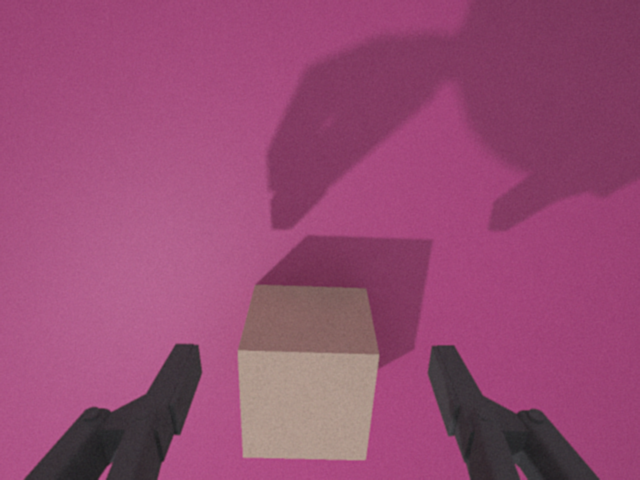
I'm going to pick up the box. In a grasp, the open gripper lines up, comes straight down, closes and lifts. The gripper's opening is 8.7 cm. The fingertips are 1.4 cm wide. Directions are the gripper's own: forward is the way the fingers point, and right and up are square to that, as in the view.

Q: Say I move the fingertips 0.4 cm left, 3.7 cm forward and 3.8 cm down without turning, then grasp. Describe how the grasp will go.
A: It's held firmly, and lifts cleanly.
